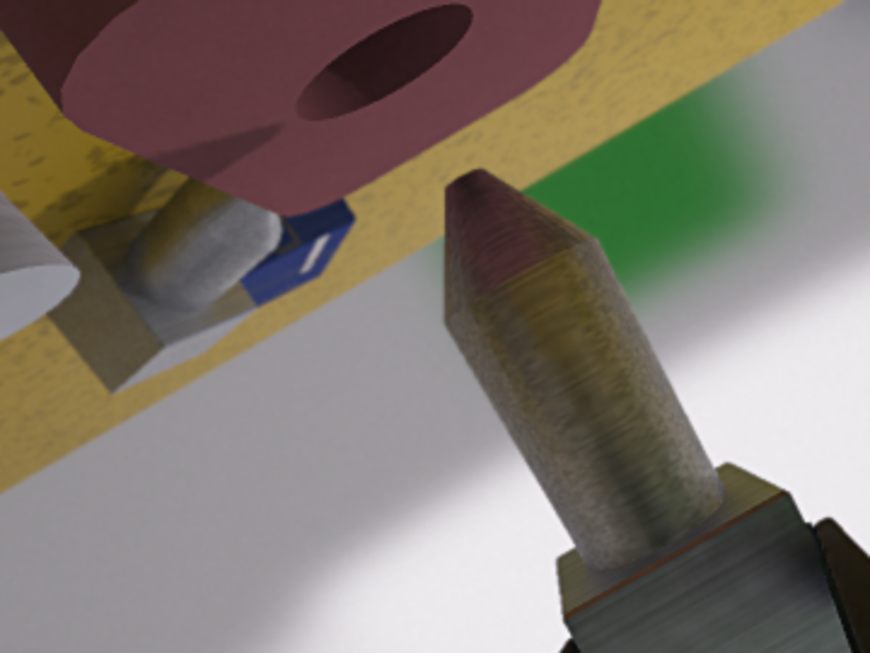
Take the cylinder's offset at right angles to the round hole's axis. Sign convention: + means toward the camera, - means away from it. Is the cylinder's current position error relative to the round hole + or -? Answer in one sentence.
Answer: The error is -.
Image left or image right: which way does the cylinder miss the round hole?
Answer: Image right
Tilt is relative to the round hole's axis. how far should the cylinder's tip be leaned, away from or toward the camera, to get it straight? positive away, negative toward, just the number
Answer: -4°
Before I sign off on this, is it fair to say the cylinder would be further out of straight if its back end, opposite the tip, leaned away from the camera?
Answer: No
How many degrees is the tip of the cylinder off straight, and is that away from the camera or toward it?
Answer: 4°, away from the camera
